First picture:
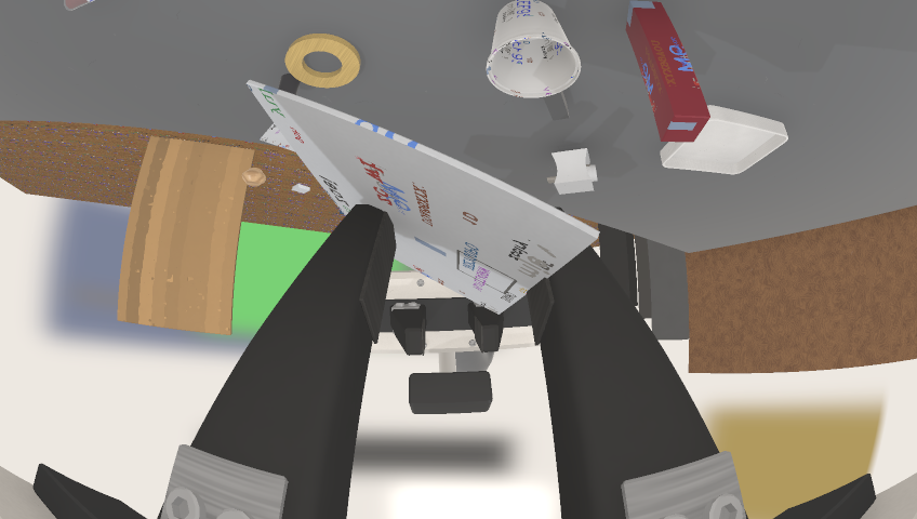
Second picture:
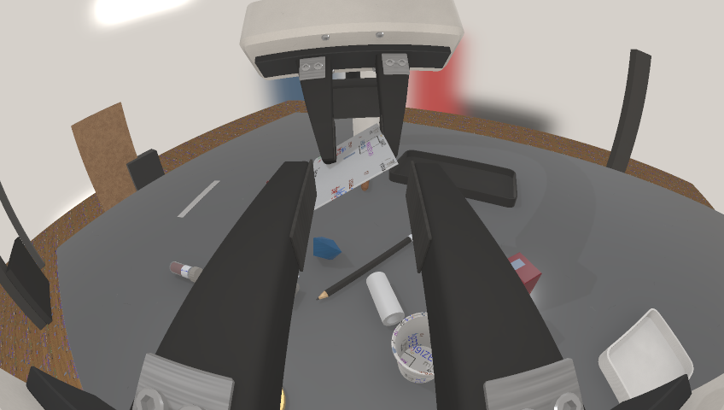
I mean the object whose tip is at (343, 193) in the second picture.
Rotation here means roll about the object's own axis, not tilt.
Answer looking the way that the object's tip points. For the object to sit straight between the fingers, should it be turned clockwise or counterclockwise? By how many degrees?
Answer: counterclockwise, 27.5°
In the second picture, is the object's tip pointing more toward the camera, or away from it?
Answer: toward
